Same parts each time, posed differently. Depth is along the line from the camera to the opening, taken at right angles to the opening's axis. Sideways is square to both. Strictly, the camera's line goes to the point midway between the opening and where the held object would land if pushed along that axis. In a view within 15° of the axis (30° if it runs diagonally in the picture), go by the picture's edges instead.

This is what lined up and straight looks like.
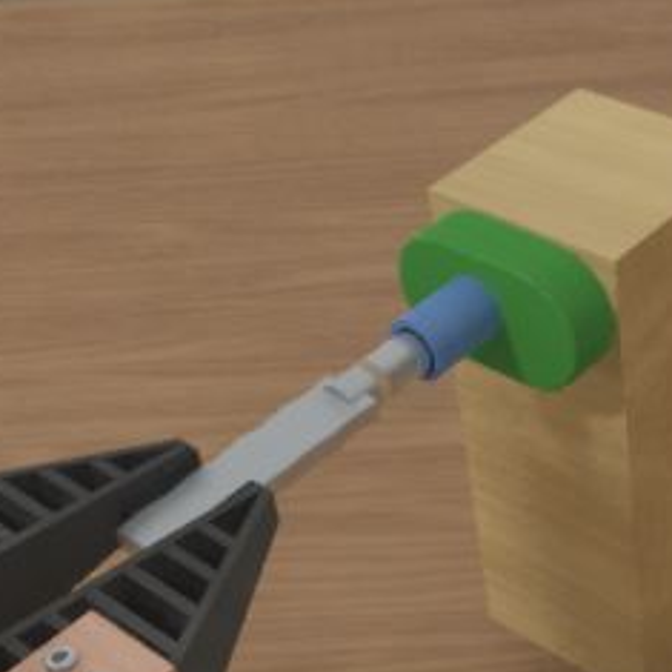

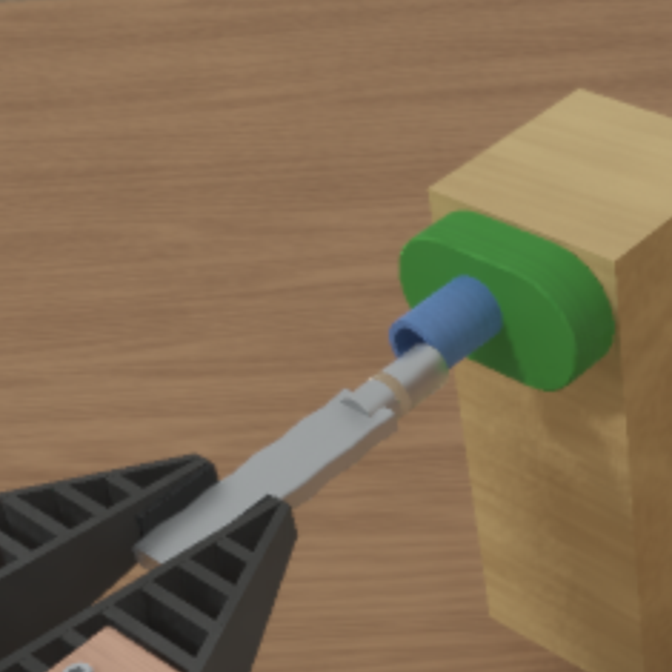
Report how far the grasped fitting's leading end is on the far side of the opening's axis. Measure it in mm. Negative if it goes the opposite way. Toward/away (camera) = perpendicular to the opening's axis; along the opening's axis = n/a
-3.4
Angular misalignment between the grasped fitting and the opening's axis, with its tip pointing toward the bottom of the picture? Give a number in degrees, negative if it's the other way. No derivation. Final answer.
0.0
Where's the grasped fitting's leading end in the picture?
(432, 363)
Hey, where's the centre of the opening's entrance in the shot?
(414, 351)
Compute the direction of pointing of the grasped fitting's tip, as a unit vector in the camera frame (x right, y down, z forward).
[0.64, -0.49, 0.59]
